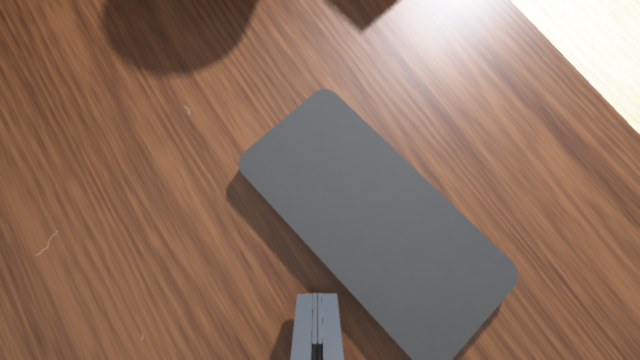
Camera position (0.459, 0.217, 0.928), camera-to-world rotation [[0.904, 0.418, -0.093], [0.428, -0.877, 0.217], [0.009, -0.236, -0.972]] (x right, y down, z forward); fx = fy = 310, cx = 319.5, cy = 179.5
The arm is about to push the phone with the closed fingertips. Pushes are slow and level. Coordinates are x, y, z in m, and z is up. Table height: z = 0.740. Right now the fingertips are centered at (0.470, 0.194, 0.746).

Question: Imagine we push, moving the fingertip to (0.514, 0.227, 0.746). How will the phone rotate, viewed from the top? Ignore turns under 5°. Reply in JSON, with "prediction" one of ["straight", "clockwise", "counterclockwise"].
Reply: {"prediction": "counterclockwise"}
